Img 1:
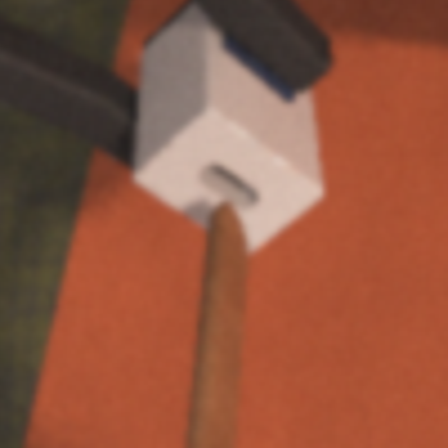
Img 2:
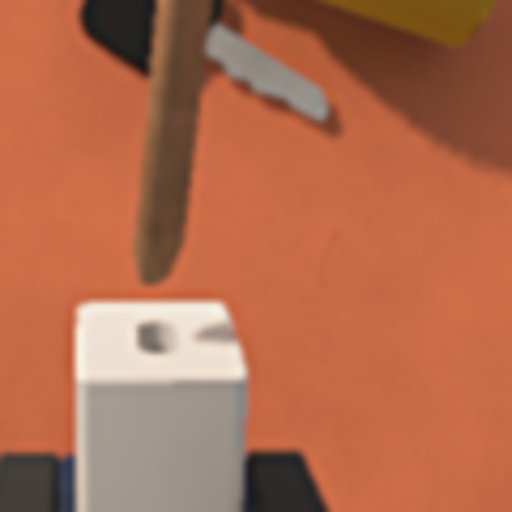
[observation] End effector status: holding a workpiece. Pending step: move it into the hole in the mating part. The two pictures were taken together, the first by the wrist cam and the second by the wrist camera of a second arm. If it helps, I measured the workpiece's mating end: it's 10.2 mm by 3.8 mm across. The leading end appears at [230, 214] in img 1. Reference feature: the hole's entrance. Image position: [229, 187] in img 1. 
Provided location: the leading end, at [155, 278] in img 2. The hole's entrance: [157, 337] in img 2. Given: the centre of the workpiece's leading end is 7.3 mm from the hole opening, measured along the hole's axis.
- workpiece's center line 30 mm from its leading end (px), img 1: [218, 366]
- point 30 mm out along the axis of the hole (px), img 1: [232, 322]
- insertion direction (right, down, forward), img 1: [0.06, -0.70, 0.71]
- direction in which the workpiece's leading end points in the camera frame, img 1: [0.12, -0.75, 0.66]
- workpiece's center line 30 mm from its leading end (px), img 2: [183, 19]
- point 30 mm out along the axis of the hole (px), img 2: [160, 83]
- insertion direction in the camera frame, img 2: [0.00, 0.97, 0.23]
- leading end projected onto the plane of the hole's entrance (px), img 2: [154, 337]
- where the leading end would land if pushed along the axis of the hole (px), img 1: [229, 184]
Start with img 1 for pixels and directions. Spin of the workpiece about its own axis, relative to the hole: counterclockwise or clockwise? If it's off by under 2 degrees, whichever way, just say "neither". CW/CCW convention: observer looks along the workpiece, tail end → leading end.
clockwise
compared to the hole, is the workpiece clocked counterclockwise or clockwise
clockwise
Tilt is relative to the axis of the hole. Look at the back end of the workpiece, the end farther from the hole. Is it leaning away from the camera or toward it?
Away
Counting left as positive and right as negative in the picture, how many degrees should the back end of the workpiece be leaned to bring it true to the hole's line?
-4°
